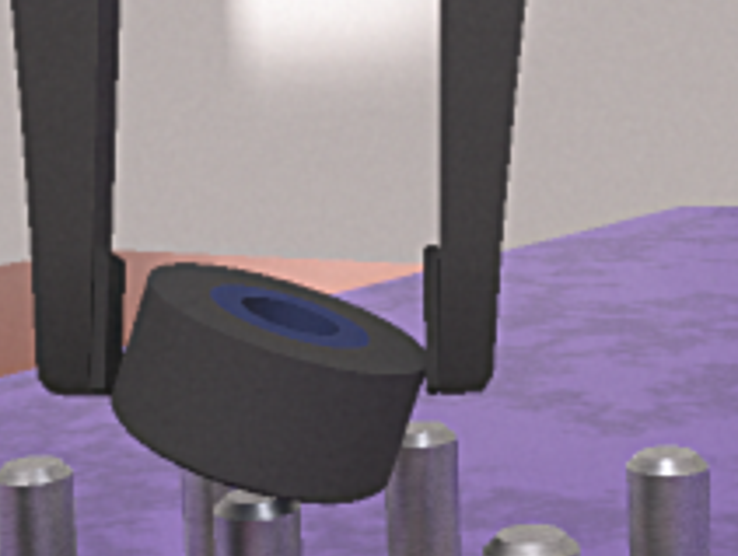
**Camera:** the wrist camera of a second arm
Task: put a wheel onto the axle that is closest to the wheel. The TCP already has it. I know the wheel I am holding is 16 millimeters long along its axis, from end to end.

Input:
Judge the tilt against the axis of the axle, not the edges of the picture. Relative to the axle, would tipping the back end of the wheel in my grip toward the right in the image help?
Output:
No
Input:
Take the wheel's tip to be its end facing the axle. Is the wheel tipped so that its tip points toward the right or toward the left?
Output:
Its tip points toward the left.
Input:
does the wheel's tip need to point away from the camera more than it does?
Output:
no
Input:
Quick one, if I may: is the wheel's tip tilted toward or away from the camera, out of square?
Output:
Away
